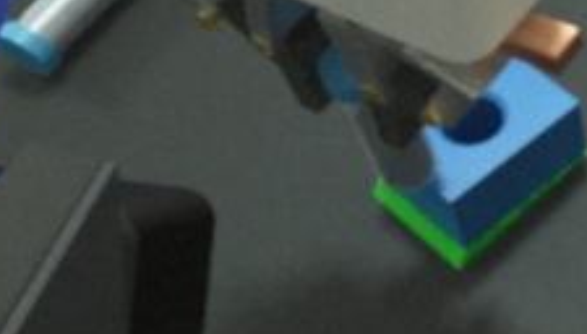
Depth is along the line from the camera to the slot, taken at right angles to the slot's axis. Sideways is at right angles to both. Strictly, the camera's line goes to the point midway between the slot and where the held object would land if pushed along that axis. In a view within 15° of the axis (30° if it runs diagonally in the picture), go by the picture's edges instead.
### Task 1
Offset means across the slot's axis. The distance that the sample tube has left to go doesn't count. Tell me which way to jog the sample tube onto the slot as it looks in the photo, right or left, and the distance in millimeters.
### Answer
Right, 18.3 millimeters

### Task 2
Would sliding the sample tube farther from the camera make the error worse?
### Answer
No
